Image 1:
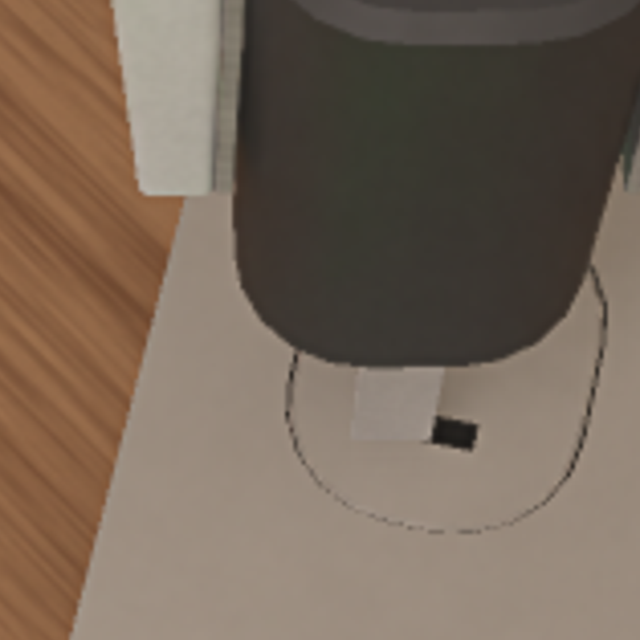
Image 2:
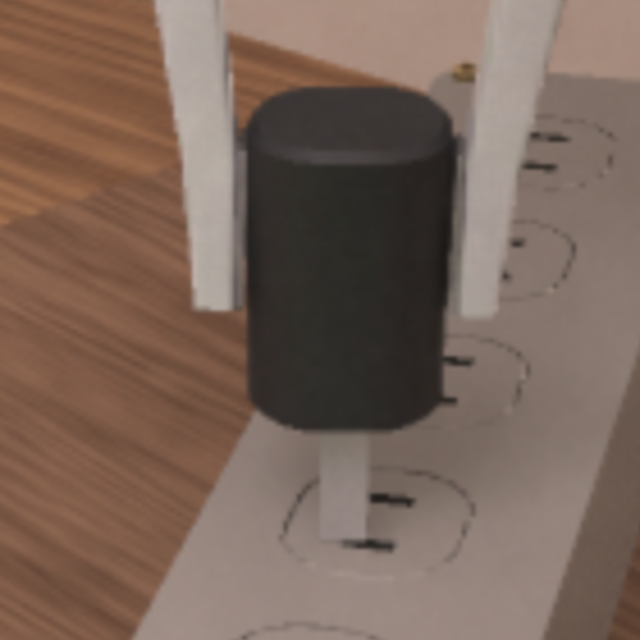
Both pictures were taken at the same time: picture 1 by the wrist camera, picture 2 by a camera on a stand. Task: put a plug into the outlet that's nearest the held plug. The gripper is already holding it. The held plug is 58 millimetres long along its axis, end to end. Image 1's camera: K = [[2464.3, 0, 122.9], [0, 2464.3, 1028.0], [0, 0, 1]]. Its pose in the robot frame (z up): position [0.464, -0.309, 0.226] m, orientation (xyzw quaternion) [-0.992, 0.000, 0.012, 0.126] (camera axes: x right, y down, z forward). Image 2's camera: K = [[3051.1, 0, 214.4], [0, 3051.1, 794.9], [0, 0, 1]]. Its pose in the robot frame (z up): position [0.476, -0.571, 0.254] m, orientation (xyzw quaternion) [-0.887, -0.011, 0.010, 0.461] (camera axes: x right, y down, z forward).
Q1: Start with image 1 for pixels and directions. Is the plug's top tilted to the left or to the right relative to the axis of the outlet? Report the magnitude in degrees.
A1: 0°
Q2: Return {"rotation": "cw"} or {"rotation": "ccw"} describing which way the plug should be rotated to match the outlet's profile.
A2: {"rotation": "cw"}
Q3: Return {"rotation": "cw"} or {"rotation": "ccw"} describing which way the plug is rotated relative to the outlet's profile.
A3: {"rotation": "ccw"}
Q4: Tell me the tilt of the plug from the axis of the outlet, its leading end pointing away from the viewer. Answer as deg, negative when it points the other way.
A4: 0
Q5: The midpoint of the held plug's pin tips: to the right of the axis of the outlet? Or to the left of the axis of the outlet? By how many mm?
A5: left, 4.7 mm
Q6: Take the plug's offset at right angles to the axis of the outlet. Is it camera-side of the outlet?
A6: Yes.
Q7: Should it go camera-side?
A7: No.
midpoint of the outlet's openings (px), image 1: [447, 360]
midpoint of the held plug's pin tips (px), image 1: [388, 362]
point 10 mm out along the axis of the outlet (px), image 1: [460, 294]
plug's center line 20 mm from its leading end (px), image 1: [410, 222]
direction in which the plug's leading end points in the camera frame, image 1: [0.02, 0.25, 0.97]
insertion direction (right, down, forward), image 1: [0.02, 0.25, 0.97]
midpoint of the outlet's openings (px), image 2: [378, 521]
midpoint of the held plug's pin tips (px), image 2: [342, 516]
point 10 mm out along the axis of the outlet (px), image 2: [379, 457]
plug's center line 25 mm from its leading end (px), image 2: [345, 351]
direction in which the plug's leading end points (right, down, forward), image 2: [0.01, 0.82, 0.57]
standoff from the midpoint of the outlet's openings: 1.3 mm
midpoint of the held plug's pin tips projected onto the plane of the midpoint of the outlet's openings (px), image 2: [342, 524]
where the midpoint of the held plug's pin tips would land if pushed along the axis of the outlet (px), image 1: [386, 370]
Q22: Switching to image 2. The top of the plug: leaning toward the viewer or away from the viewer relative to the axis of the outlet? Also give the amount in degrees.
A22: 0°
